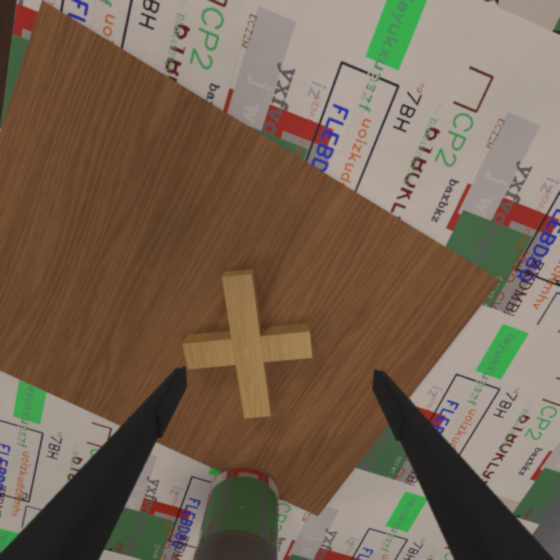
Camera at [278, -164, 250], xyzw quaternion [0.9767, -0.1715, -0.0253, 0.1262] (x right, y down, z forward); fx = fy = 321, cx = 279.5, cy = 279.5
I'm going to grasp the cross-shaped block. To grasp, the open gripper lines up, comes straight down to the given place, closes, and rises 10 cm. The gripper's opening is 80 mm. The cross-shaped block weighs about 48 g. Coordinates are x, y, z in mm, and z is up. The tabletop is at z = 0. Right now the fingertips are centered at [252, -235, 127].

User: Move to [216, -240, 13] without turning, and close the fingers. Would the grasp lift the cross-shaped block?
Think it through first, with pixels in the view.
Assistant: Open fingertips: [190, 315] and [291, 317]
Their height above the table: 13 mm
Way in: clear.
The fingers overlap it by 5 mm from their tips.
Width at the pads: 23 mm
Once gripped, the pads press on it about 10° from head-on.
Weight: about 48 g
Center of mass: [248, 345], 28 mm horizontally from the middle of where it's gripped
The pads can hold that.
Answer: Yes.

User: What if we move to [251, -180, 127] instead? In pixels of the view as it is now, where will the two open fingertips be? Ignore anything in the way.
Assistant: [127, 260] and [332, 262]

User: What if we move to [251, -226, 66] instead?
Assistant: [208, 310] and [340, 312]
